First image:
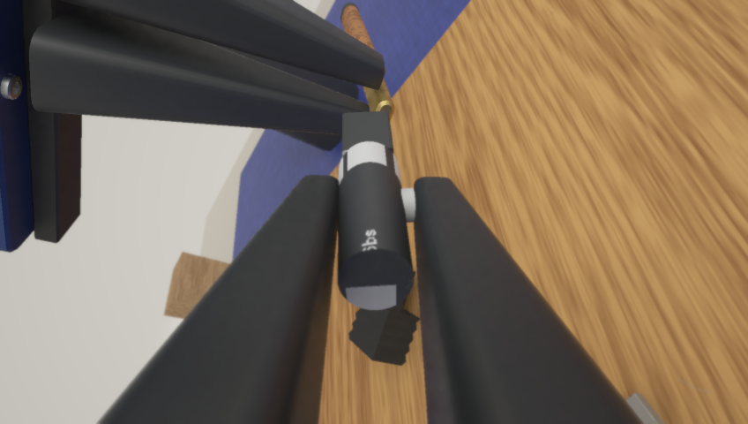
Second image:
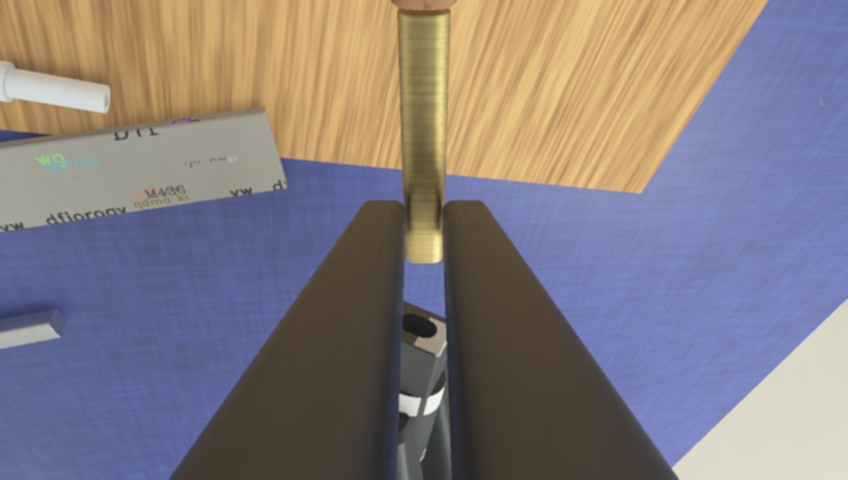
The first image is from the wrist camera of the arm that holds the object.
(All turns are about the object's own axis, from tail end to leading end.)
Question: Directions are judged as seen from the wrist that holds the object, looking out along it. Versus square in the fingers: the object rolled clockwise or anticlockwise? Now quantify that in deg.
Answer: 2.3° anticlockwise
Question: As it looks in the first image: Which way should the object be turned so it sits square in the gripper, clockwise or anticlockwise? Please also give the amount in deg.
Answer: 2.3° clockwise
